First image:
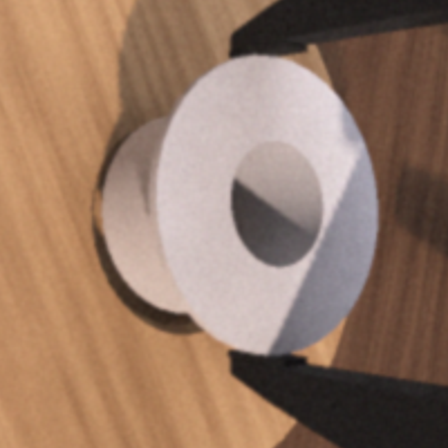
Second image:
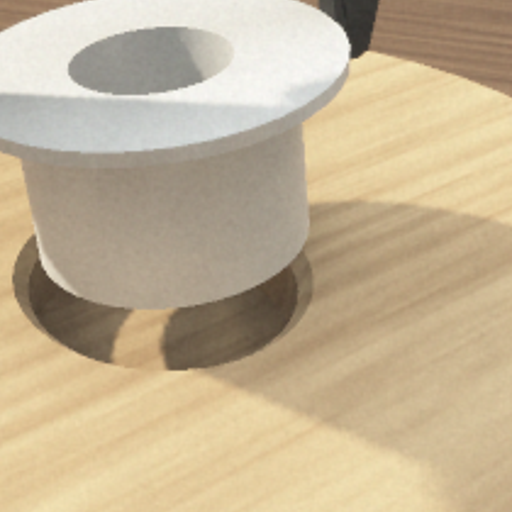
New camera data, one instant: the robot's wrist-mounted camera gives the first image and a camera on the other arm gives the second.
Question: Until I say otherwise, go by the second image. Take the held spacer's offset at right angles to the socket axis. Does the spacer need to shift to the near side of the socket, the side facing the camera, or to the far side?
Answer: near
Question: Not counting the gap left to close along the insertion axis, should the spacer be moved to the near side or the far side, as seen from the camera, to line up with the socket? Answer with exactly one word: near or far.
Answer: near
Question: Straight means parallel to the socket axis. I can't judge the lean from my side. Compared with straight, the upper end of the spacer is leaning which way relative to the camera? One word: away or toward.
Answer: away
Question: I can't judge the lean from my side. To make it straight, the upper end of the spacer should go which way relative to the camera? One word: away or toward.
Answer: toward
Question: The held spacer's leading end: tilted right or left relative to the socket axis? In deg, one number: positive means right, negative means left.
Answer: 8.0
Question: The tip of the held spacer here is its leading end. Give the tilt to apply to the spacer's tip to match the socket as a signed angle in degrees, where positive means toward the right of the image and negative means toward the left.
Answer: -8.0°
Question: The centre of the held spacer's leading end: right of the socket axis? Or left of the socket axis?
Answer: Right
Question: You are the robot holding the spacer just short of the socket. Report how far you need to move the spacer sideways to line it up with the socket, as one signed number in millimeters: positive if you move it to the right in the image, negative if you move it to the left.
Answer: -1 mm
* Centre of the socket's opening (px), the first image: (177, 228)
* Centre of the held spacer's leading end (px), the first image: (185, 213)
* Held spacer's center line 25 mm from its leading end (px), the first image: (276, 204)
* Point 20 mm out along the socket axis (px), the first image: (251, 209)
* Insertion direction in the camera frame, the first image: [-0.66, 0.18, 0.73]
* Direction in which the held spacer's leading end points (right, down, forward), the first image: [-0.59, 0.06, 0.80]
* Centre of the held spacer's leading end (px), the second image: (174, 231)
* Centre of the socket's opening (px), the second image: (164, 272)
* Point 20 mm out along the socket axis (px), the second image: (167, 148)
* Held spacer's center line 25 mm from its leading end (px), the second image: (151, 64)
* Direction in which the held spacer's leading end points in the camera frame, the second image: [0.08, 0.84, 0.54]
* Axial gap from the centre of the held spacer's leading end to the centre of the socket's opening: 5 mm
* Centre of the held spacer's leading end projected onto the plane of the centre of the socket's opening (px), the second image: (173, 261)
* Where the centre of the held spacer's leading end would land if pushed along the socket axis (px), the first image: (167, 218)
